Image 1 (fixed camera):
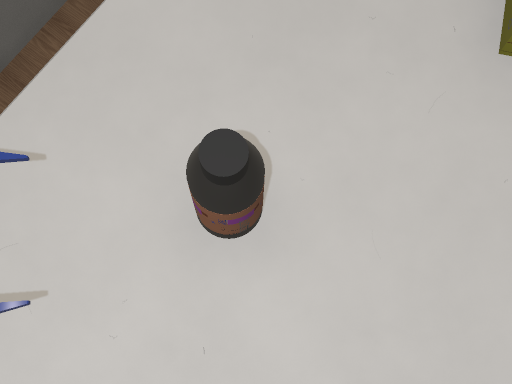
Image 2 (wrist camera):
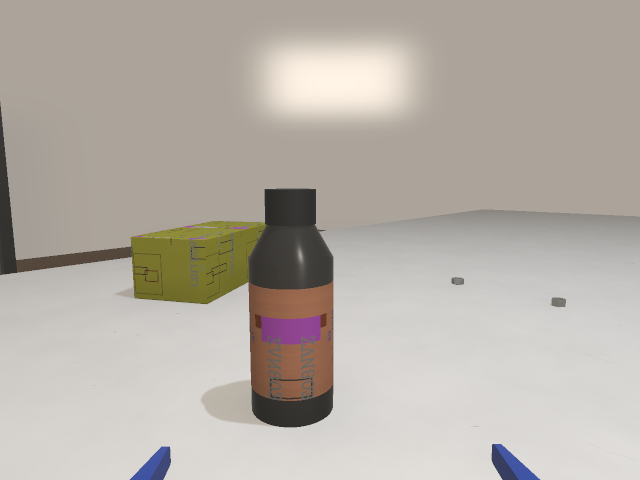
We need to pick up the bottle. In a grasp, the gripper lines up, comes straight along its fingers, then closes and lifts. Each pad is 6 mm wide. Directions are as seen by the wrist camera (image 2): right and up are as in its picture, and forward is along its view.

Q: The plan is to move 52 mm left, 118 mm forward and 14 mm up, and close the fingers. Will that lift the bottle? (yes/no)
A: no
